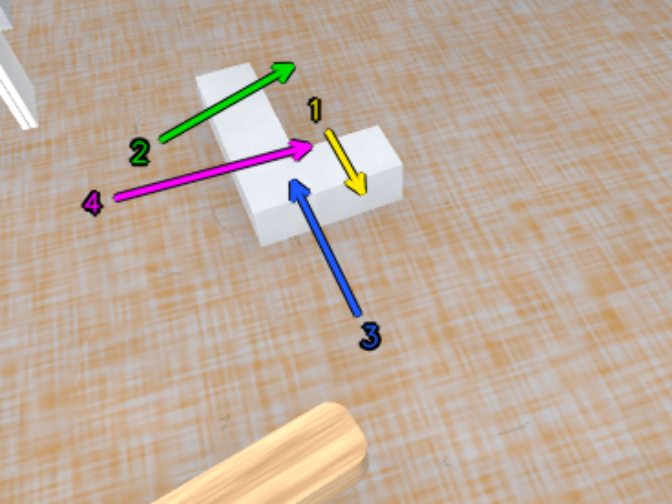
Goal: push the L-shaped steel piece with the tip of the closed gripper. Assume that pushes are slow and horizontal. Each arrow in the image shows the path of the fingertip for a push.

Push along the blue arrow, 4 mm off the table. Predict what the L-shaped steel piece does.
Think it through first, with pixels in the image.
The push goes from (357, 313) to (293, 183).
In the image, it goes mostly up.
The center of mass is at (282, 156). Projected to the push's height, it's at (284, 166).
The push's line passes through the center of mass.
Pushing up, through the center of mass, slides it with almost no turn.
Answer: It slides along with almost no turn.
